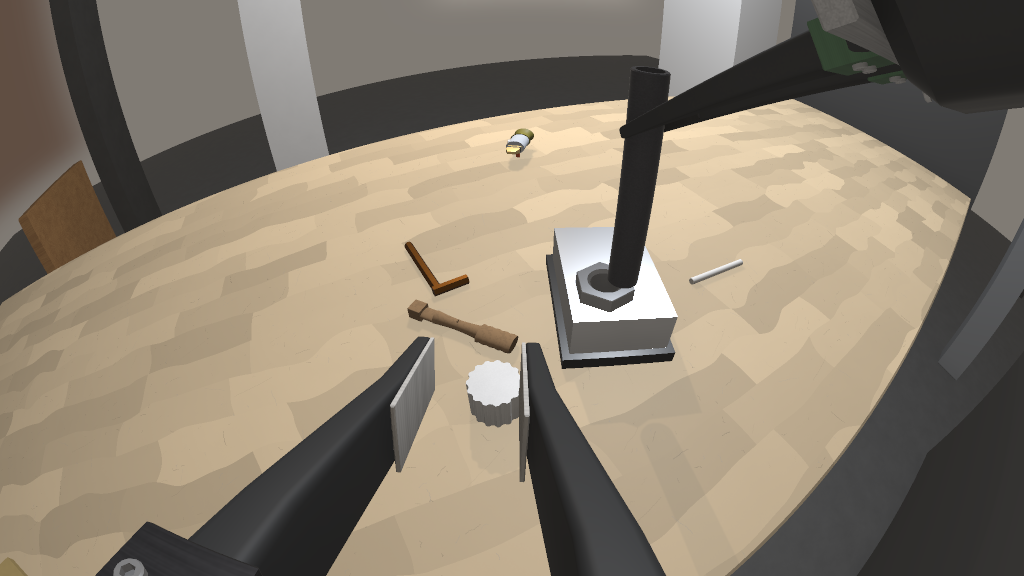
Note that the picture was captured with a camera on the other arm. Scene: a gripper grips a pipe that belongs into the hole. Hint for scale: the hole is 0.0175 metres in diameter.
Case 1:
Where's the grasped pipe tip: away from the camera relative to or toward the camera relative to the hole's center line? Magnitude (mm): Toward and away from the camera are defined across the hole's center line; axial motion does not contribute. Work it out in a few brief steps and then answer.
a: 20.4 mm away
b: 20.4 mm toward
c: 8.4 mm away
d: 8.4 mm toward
Lower end at (622,278), hole at (605,280)
Gap along the axis ≈ 10.4 mm
Pushed straight in, it lands at (619,292)
Its miss has a component of 9.5 px toward the camera
Scale that way ≈ 1.13 px/mm
Offset = 9.5 / 1.13 = 8.4 mm
=> d
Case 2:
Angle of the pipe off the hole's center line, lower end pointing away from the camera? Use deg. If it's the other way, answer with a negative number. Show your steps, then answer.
Lower end at (622,278)
50 mm back along its center line: (635,196)
If it were straight, that would be at (636,196)
The difference has a component of 0.4 px toward the camera
At about 0.95 px/mm, that's 0.4 / 0.95 = 0.4 mm
Its upper end leans asin(0.4 / 50) = 0° that way
=> 0
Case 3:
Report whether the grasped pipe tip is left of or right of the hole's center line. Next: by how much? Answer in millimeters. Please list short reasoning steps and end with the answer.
Lower end at (622,278), hole at (605,280)
Gap along the axis ≈ 10.4 mm
Pushed straight in, it lands at (619,292)
Its miss has a component of 16.1 px right
Scale that way ≈ 1.75 px/mm
Offset = 16.1 / 1.75 = 9.2 mm
=> 9.2 mm right
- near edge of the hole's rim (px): (603,290)
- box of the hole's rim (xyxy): [590, 270, 620, 290]
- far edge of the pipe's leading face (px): (623,268)
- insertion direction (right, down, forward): [0.02, 0.76, 0.66]
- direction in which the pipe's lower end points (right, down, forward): [0.03, 0.75, 0.66]
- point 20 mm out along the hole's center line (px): (610,252)
